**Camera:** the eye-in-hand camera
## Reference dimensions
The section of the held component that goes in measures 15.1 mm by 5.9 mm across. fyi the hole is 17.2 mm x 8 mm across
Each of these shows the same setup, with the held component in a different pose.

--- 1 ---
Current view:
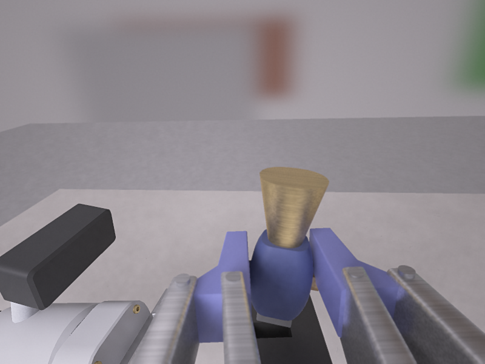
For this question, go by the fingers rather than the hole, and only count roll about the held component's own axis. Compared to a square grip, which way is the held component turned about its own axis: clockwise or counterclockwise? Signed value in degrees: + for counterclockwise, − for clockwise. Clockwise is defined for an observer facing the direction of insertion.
-12
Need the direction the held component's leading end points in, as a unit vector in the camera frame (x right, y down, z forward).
[-0.06, 0.93, 0.36]

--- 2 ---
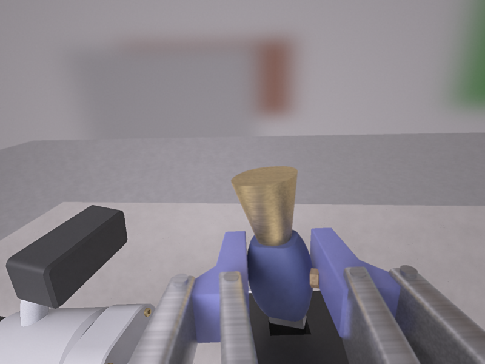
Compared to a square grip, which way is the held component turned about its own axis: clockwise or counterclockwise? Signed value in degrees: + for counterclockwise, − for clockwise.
-24
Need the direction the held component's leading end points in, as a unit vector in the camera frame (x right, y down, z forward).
[0.18, 0.94, 0.30]
